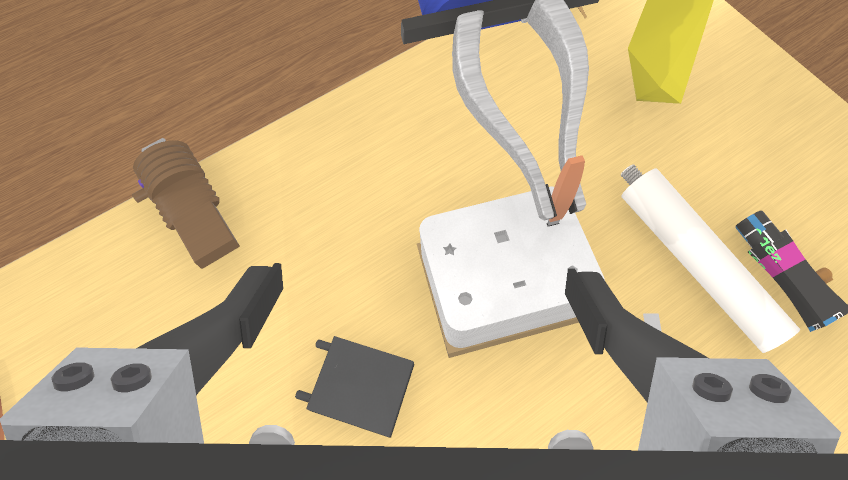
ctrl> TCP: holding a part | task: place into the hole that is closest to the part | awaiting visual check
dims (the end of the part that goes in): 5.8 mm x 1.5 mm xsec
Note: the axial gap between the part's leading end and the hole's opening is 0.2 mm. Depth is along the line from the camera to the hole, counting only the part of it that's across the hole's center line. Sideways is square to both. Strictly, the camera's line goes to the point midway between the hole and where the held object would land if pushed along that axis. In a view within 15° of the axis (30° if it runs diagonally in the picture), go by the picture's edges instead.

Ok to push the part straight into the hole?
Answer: Yes. It's lined up and straight, so push it straight in.
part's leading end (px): (553, 223)
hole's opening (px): (552, 223)
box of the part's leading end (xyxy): [547, 220, 558, 225]
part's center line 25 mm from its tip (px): (562, 198)
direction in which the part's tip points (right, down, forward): [0.03, 0.45, 0.89]
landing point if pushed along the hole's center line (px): (553, 223)
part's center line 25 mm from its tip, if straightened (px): (562, 198)
